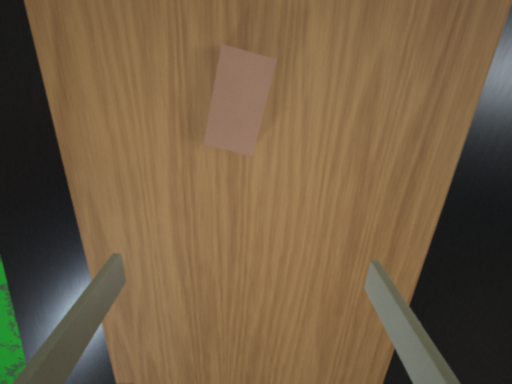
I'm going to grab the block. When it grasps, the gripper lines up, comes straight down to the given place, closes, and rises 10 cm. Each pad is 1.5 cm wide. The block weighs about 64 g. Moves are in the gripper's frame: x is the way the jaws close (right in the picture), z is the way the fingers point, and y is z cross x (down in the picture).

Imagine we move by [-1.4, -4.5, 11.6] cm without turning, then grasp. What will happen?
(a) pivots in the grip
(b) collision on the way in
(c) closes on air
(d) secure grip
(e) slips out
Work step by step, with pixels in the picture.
Open fingertips: [163, 117] and [302, 123]
Their height above the table: 3.2 cm
Way in: clear.
Between the pads: nothing. They close 0.8 cm short of it.
Answer: c
